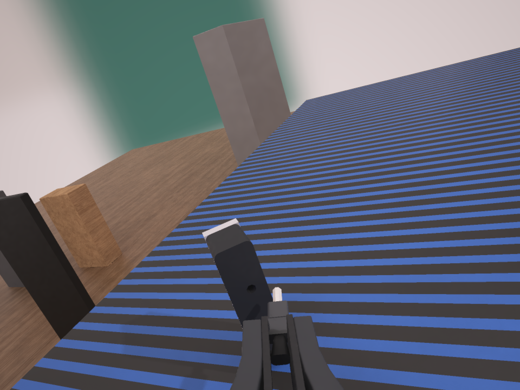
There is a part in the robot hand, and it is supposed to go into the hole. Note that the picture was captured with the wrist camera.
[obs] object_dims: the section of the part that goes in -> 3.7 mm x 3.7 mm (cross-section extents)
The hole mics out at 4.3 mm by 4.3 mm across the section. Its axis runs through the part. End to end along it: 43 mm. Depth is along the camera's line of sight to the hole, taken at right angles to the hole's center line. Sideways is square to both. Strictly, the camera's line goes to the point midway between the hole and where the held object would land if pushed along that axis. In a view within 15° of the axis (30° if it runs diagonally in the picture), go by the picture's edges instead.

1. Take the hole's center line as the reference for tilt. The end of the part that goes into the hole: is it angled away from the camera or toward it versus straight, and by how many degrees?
Away from the camera, 10.3°
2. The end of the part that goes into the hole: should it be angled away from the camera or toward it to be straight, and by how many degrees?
Toward the camera, 10.3°
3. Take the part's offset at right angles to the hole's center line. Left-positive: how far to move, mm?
9.2 mm
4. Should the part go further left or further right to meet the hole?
left
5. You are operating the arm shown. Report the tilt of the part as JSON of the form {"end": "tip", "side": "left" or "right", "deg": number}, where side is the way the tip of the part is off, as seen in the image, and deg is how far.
{"end": "tip", "side": "right", "deg": 15.9}
